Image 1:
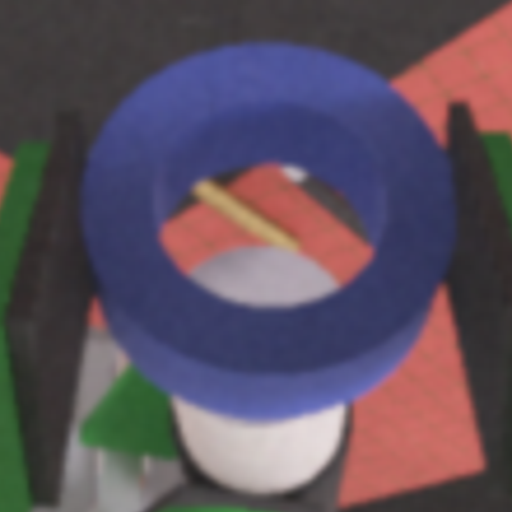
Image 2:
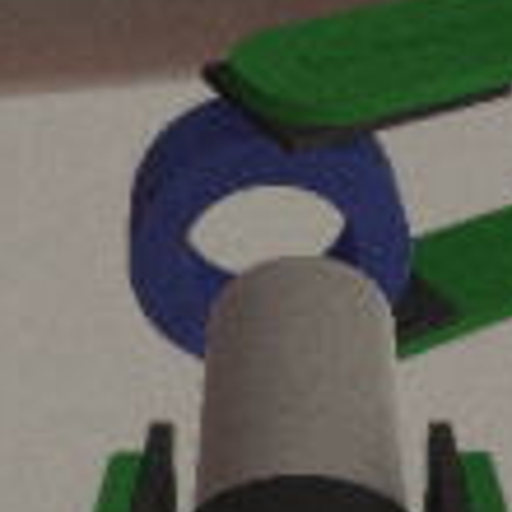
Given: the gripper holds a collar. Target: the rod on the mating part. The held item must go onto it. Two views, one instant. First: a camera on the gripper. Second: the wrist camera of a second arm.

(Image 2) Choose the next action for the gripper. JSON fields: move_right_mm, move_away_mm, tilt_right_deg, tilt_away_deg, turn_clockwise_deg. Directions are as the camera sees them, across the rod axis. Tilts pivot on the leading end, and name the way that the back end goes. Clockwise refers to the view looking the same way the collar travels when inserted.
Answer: {"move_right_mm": 3.5, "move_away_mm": -0.7, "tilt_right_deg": 5, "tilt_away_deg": -2, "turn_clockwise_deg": 0}
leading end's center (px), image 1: (265, 258)
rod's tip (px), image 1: (257, 335)
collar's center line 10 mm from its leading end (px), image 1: (269, 209)
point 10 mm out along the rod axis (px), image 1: (255, 303)
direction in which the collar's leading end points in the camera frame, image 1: [-0.03, 0.62, 0.79]
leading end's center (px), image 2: (270, 261)
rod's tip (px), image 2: (300, 330)
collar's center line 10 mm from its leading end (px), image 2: (265, 216)
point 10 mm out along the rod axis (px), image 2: (300, 274)
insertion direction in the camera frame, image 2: [0.00, 0.61, -0.80]
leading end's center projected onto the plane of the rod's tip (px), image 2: (268, 334)
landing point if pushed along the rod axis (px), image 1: (266, 304)
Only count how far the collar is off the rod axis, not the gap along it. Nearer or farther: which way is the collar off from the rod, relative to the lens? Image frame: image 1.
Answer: Farther
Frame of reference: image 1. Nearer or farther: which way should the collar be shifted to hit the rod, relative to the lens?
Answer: Nearer
